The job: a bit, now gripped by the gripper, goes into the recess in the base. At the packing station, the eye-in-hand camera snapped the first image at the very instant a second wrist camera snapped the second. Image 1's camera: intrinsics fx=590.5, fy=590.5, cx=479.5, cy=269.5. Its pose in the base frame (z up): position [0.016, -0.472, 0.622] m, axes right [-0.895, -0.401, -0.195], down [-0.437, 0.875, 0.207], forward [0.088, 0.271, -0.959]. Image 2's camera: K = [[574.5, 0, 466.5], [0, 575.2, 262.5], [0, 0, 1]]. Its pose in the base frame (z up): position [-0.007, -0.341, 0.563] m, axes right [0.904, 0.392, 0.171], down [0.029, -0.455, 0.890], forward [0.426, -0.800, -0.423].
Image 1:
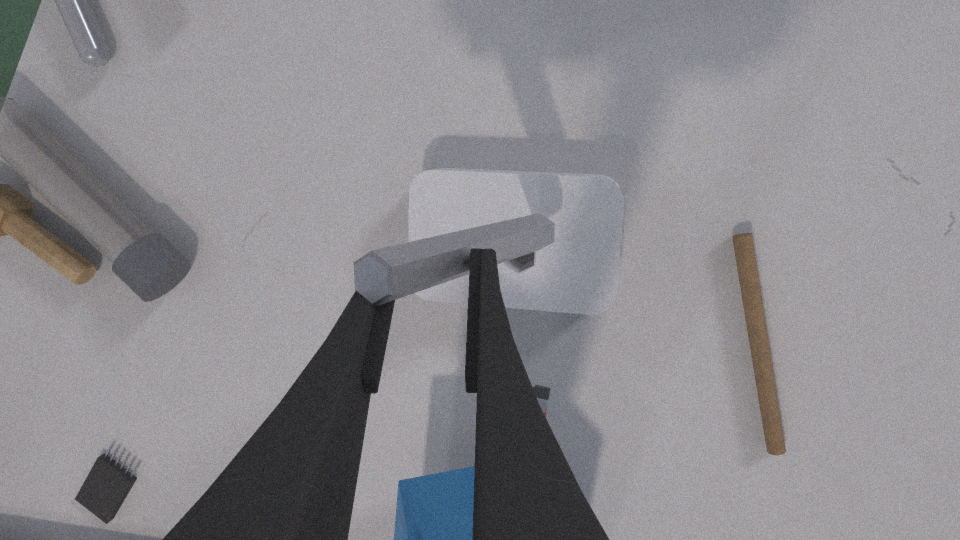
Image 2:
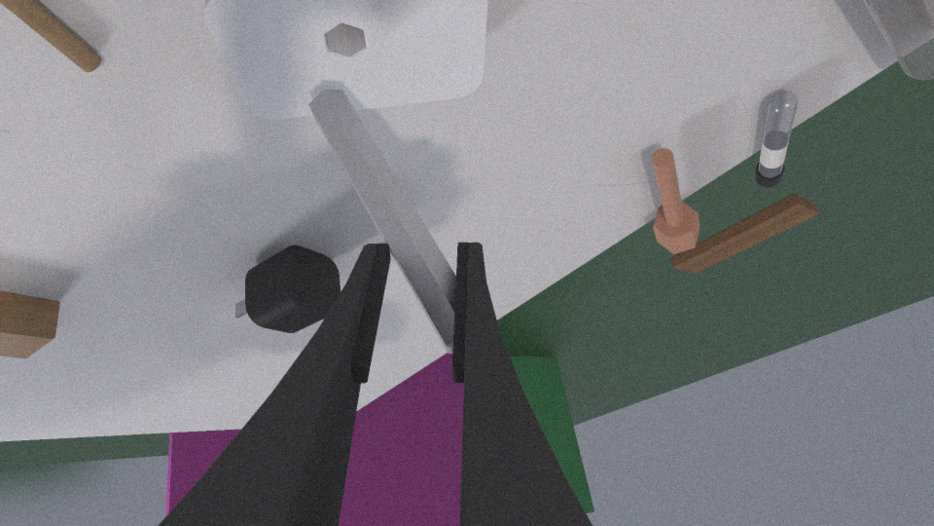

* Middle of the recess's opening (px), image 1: [518, 255]
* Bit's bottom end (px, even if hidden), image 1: [540, 231]
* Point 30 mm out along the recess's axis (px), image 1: [502, 279]
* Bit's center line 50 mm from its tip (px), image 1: [430, 262]
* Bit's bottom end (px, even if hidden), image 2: [327, 102]
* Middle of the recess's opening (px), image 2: [345, 41]
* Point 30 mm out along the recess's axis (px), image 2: [357, 146]
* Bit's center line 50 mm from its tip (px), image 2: [425, 269]
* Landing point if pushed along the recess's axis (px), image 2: [324, 73]
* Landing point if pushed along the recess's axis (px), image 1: [543, 226]

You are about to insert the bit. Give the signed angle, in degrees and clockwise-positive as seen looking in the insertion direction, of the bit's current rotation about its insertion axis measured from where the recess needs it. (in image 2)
-3°

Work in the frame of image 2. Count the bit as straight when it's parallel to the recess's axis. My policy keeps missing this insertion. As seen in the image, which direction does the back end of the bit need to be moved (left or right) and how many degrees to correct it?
Left, 19 degrees

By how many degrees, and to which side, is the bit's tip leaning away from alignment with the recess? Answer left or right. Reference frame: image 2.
19 degrees, left

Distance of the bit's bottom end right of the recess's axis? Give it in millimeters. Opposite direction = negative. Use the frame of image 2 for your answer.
-5.6

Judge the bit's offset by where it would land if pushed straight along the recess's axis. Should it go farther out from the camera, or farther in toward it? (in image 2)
Farther in toward the camera, 9.5 mm.

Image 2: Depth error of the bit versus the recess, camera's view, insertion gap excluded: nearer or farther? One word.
farther
